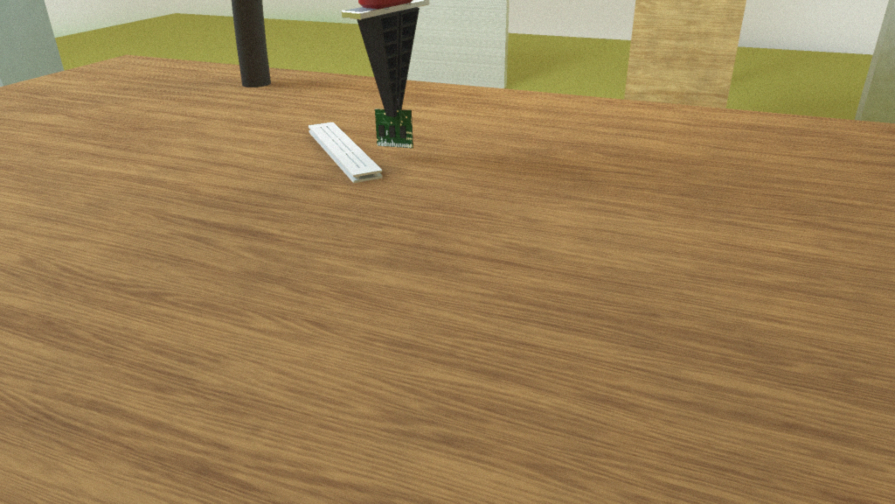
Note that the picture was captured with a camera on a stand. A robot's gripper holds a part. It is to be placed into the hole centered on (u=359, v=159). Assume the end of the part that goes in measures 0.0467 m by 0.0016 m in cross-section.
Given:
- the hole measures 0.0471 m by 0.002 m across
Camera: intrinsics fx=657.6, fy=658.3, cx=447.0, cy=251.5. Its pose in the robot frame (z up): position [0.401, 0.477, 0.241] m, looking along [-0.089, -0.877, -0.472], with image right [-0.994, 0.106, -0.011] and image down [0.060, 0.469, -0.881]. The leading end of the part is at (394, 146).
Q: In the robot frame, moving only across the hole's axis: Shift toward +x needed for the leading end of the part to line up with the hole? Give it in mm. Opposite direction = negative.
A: 37.3
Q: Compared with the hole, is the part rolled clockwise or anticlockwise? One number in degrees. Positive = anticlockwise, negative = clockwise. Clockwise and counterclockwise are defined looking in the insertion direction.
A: 32
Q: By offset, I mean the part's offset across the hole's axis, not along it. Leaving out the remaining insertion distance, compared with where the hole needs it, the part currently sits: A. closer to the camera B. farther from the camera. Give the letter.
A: B
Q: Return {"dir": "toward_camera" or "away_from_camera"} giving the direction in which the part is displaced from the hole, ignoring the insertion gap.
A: {"dir": "away_from_camera"}
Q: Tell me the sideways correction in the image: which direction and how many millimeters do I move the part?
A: Left, 37.5 mm
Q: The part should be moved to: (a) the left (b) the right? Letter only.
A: a
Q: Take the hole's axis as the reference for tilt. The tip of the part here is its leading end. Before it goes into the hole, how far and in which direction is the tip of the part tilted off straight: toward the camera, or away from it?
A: 11° toward the camera
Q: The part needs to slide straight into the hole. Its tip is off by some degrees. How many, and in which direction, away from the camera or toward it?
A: 11 degrees, toward the camera.
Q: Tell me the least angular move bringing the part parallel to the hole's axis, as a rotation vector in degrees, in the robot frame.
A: [-11, 0, 0]
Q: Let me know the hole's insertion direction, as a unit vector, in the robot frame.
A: [0.00, 0.00, -1.00]
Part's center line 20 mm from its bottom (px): (393, 127)
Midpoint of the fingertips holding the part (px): (393, 115)
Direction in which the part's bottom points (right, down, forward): [0.03, 0.95, 0.30]
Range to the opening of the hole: 68.4 cm
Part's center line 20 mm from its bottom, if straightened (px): (393, 128)
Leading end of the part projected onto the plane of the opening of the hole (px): (395, 152)
